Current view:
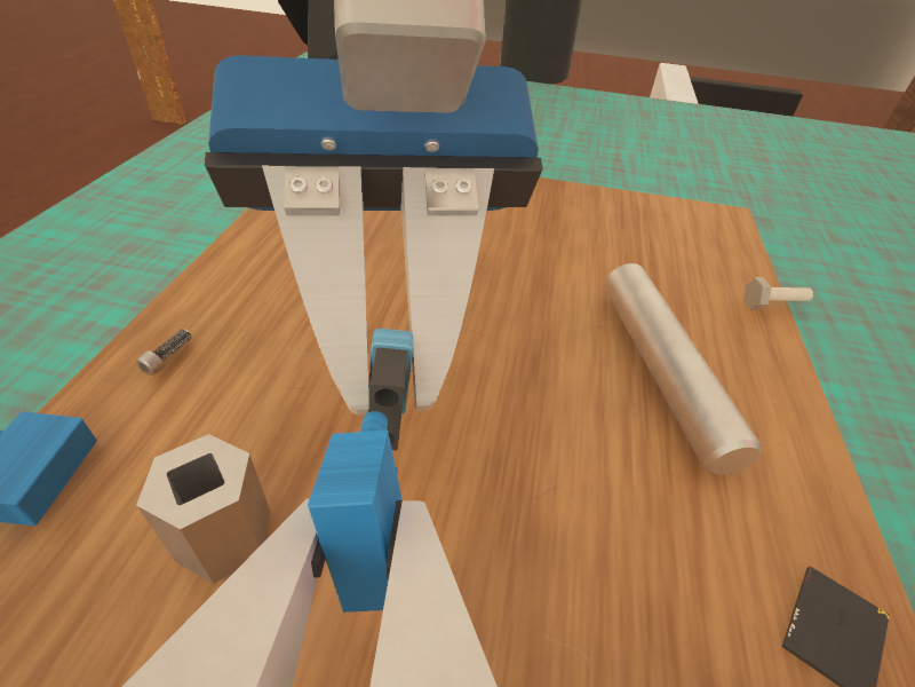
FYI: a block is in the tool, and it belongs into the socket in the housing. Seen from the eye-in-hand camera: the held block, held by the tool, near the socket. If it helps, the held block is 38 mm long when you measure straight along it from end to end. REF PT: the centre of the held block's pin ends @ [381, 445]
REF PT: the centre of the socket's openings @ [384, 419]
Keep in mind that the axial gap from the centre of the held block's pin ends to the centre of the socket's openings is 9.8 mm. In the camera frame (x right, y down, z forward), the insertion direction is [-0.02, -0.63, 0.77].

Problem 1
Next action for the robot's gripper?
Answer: Tilt the block's back end 3.4 deg right and 9.5 deg away from the camera, pivoting on its leading end. Turn it 13.8 deg clockwise, as seen from its back end. Then slide it straight in.
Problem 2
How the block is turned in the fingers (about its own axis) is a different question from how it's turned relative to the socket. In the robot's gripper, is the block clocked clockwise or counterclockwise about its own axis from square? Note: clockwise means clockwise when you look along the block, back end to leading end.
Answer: counterclockwise
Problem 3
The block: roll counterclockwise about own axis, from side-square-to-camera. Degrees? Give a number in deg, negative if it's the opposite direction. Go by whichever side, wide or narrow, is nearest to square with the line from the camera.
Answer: 19.0
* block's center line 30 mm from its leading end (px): [363, 531]
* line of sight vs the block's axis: 41.3 deg
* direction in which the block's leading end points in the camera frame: [0.01, -0.49, 0.87]
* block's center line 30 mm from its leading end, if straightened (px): [369, 544]
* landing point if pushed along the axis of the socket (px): [384, 419]
